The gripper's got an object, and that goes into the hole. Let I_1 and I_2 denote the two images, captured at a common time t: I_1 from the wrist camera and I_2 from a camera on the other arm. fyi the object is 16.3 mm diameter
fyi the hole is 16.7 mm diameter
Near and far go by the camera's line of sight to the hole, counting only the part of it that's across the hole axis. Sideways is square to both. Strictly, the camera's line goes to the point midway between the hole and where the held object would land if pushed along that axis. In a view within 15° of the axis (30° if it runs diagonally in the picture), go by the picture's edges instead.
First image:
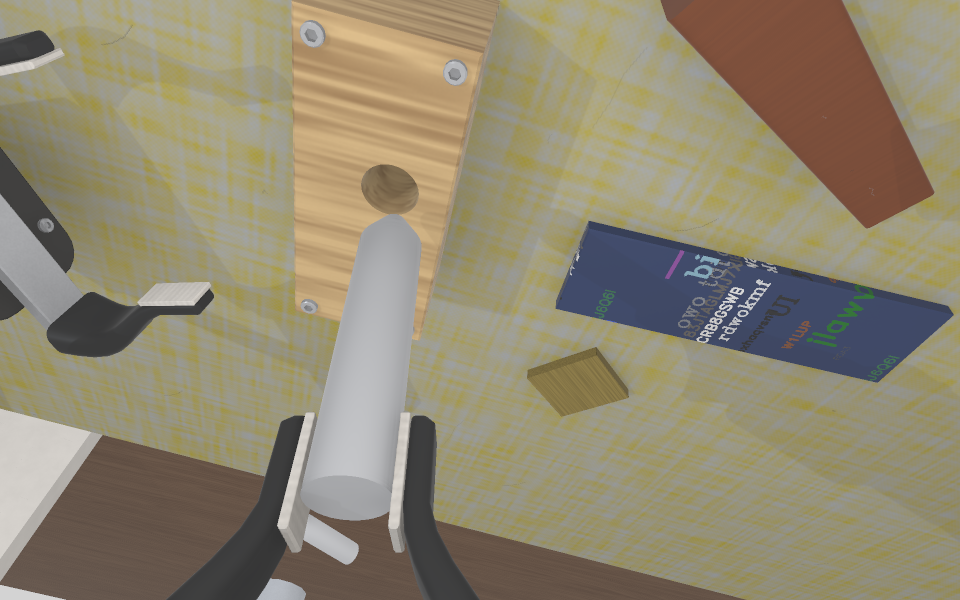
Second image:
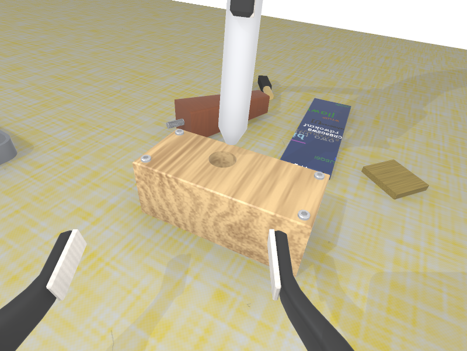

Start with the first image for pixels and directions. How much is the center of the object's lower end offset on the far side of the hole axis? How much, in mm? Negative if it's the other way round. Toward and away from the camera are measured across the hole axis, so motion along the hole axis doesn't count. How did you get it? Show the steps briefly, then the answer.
The first image: leading end at (394, 223), hole at (389, 190)
The second image: leading end at (231, 142), hole at (222, 159)
Let g be the gap along the axis, d the offset away from the first image's camera, and s the offset to the right in the first image
s ≈ 4.6 mm
In the first image it looks 7.7 mm out along the axis: 0.59 g + 0.81 d - 0.02 s = 7.7
In the second image it looks 9.7 mm out along the axis: 0.81 g - 0.35 d + 0.46 s = 9.7
Solving: g = 10.3 mm, d = 2.1 mm
Answer: 2.1

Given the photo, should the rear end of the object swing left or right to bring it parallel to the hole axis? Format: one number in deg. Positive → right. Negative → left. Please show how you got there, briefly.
Leading end at (394, 223)
50 mm back along its center line: (370, 363)
If it were straight, that would be at (340, 360)
The difference has a component of 28.3 px right
At about 4.75 px/mm, that's 28.3 / 4.75 = 6.0 mm
Its rear end leans asin(6.0 / 50) = 7° that way, so its leading end points left
Answer: -7

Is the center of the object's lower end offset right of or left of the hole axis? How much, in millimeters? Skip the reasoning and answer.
4.6 mm right
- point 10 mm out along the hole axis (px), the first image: (381, 210)
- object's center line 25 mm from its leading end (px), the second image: (235, 100)
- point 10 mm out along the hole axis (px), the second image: (223, 144)
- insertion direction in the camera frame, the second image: [-0.06, 0.78, 0.62]
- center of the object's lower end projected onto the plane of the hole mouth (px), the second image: (230, 157)
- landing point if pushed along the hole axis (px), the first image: (402, 202)

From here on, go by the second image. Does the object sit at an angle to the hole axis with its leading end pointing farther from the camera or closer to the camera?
closer

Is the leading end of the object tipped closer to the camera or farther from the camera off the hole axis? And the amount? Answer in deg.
7° closer
